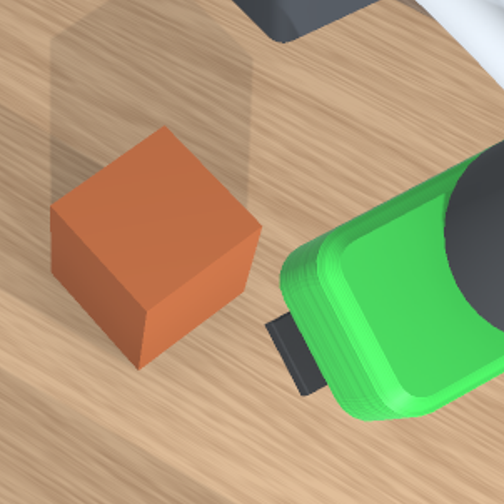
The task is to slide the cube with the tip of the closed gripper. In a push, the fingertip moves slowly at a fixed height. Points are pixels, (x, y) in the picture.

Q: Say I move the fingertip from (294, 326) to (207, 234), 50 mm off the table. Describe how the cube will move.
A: It slides, and turns counterclockwise by about 10° (seen from above).
